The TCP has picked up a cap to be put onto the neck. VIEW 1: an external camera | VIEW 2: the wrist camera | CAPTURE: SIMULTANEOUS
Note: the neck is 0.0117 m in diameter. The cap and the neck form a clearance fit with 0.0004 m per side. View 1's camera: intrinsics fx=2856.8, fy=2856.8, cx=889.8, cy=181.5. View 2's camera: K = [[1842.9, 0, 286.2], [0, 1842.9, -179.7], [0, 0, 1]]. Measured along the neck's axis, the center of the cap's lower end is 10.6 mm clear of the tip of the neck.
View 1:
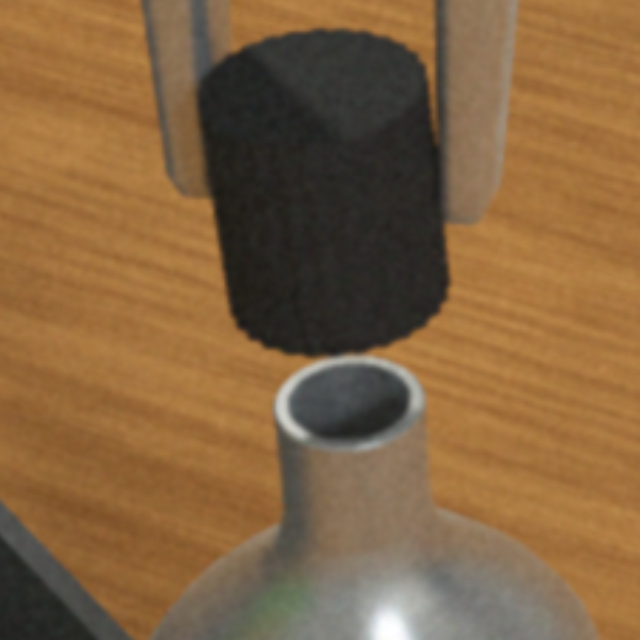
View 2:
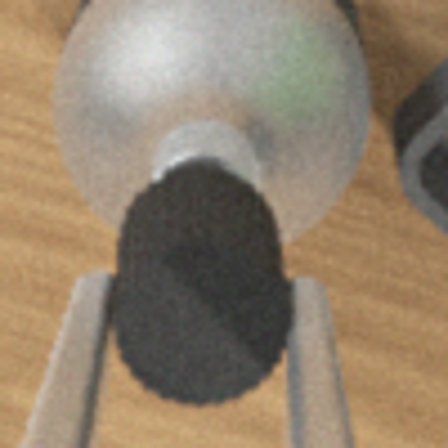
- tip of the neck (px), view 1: (349, 400)
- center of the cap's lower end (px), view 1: (340, 293)
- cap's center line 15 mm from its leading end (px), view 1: (317, 125)
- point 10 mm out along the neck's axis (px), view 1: (341, 298)
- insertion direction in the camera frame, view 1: [-0.05, 0.82, 0.57]
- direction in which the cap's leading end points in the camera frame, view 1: [0.01, 0.84, 0.55]
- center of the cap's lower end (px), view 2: (199, 242)
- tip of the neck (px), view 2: (202, 204)
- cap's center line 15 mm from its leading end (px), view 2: (201, 308)
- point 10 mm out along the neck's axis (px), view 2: (199, 241)
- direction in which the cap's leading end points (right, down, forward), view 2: [-0.06, -0.19, 0.98]
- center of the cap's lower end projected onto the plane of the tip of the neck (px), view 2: (202, 203)
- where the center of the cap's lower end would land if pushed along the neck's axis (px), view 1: (348, 401)

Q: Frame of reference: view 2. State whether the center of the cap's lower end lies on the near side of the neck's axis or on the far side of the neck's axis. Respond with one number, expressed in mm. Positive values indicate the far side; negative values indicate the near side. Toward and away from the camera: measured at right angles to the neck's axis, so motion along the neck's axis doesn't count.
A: -0.1

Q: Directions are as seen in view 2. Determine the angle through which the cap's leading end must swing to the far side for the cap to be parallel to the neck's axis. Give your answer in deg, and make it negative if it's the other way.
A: 1

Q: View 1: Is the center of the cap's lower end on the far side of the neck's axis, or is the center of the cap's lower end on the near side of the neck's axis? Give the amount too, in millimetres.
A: near side, 0.1 mm
